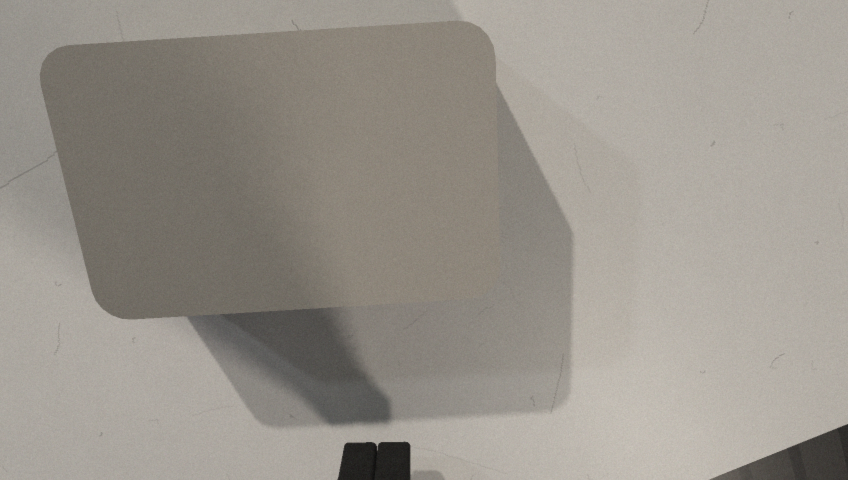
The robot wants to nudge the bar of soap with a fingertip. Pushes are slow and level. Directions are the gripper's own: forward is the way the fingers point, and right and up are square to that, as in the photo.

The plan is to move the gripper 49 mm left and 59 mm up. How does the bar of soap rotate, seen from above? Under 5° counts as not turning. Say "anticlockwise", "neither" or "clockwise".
clockwise

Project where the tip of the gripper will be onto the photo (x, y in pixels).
(133, 216)
